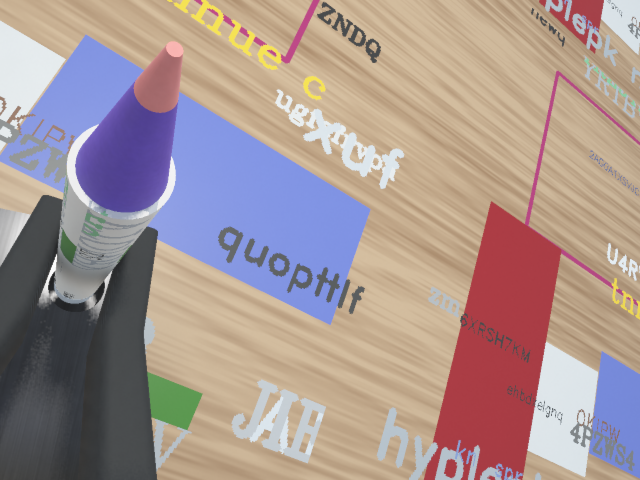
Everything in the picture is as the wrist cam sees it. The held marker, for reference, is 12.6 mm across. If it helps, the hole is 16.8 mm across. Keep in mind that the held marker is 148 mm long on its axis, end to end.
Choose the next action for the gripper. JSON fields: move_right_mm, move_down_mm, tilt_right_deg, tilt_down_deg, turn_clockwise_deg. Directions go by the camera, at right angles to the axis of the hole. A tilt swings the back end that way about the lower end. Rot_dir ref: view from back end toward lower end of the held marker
{"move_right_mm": 0.6, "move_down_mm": 0.5, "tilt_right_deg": 0, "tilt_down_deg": 0, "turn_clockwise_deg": 0}
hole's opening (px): (77, 286)
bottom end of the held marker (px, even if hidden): (75, 284)
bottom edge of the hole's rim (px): (74, 312)
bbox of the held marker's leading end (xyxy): [57, 268, 93, 300]
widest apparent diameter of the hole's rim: 57 px
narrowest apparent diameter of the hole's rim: 51 px
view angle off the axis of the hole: 7.0 degrees
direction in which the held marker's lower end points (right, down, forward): [-0.47, 0.20, 0.86]

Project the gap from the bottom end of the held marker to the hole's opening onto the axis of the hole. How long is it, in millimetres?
Hard to tell from nearly end-on: about 0 to 7 mm. A side view would help.
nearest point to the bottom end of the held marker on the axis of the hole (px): (77, 286)
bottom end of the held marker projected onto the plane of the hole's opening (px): (75, 284)
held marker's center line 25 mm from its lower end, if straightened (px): (79, 274)
